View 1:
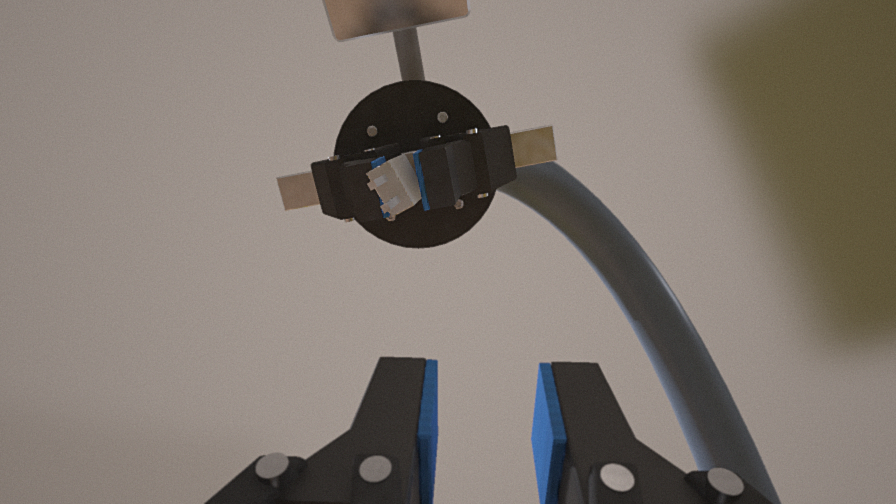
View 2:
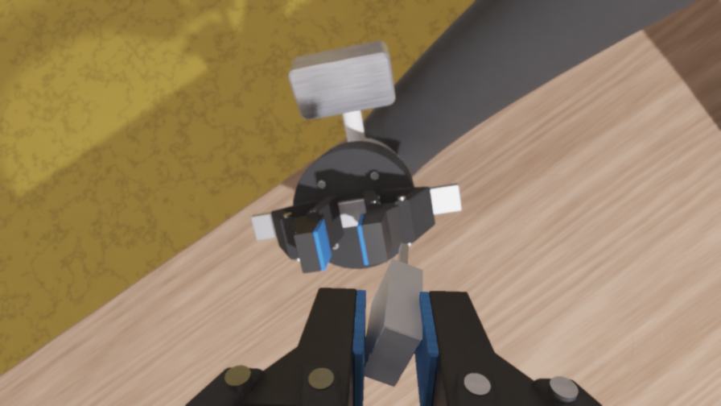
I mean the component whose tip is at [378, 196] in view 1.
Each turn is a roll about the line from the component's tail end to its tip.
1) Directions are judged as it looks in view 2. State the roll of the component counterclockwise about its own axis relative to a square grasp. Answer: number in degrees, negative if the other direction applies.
-18.5

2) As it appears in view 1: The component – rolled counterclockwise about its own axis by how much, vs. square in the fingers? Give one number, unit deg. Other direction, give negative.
18.5
